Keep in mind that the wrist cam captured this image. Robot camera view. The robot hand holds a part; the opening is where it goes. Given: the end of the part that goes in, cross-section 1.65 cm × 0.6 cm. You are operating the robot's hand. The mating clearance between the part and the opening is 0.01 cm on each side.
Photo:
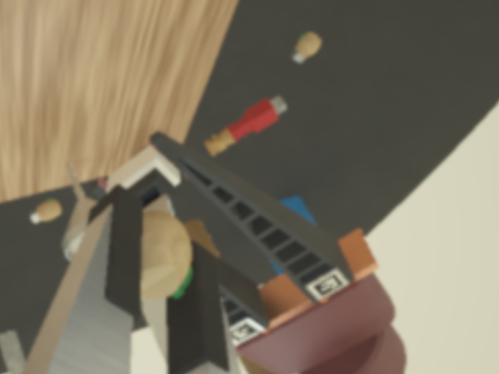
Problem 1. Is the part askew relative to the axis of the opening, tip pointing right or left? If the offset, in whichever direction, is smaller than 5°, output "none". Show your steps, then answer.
Tip at (151, 214)
30 mm back along its center line: (157, 277)
If it were straight, that would be at (151, 283)
The difference has a component of 5.9 px right
At about 3.91 px/mm, that's 5.9 / 3.91 = 1.5 mm
Its back end leans asin(1.5 / 30) = 3° that way, so its tip points left
=> none
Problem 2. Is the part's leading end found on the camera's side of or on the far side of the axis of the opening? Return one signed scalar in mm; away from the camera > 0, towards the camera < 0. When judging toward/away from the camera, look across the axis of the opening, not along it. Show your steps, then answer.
Tip at (151, 214), opening at (142, 205)
Gap along the axis ≈ 7.4 mm
Pushed straight in, it lands at (151, 200)
Its miss has a component of 5.5 px towards the camera
Scale that way ≈ 2.57 px/mm
Offset = 5.5 / 2.57 = 2.1 mm
=> -2.1
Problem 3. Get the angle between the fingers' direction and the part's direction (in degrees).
5°
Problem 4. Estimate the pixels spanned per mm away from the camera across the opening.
2.5
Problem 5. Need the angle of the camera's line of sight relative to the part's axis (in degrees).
33°
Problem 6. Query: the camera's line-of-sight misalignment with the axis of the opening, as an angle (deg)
35°
